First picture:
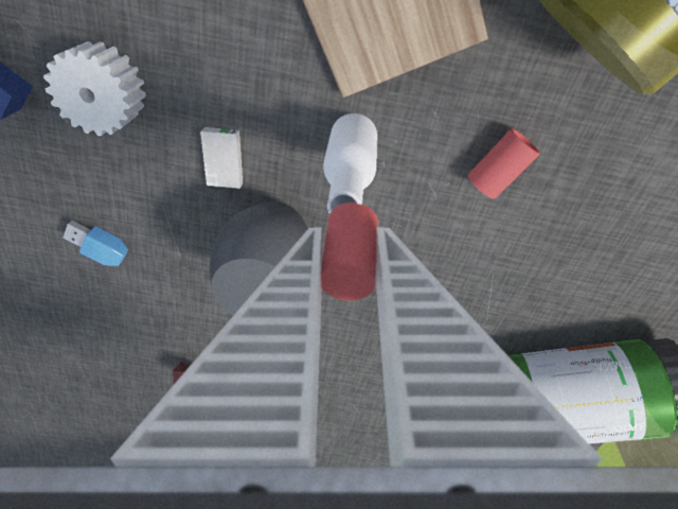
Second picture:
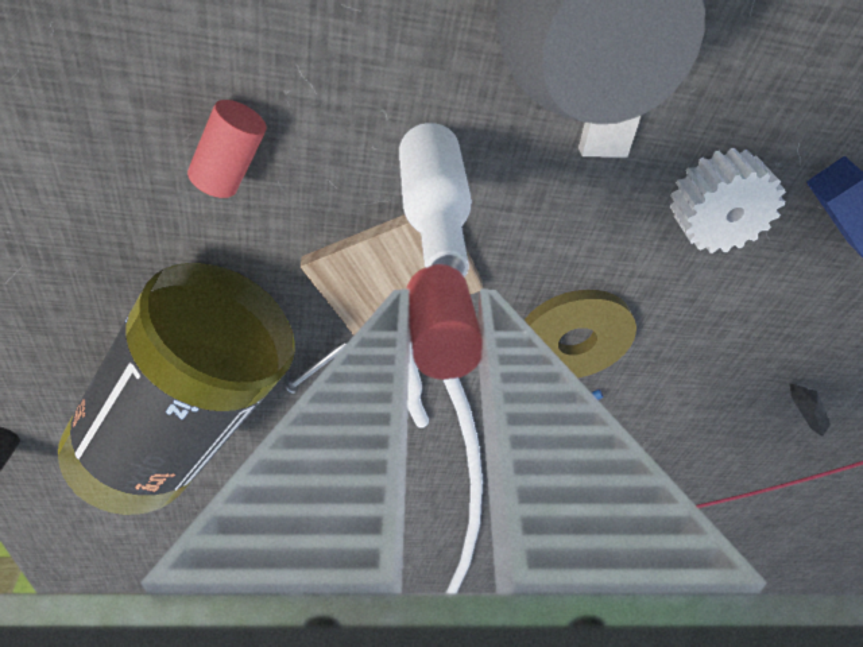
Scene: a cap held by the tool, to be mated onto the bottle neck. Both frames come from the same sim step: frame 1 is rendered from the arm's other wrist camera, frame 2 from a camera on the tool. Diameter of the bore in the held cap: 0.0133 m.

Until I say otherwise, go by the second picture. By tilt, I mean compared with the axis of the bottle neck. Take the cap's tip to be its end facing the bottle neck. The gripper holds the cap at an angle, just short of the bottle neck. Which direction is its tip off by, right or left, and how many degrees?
Left, 2 degrees

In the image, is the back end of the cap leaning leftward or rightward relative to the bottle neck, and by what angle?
Rightward, 2°

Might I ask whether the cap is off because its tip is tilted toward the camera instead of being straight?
No

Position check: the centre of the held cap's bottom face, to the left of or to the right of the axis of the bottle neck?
left

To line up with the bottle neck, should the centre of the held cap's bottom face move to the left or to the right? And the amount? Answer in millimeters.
3 mm right
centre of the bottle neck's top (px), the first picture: [344, 206]
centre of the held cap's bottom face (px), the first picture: [353, 221]
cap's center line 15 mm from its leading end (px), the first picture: [349, 255]
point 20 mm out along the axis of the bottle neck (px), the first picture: [339, 240]
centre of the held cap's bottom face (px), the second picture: [437, 291]
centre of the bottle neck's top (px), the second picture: [447, 268]
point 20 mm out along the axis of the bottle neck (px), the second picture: [455, 321]
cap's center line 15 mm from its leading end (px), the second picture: [443, 324]
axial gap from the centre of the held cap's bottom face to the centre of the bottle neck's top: 9 mm
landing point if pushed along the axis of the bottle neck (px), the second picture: [434, 269]
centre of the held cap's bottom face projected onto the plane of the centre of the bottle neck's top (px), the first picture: [354, 207]
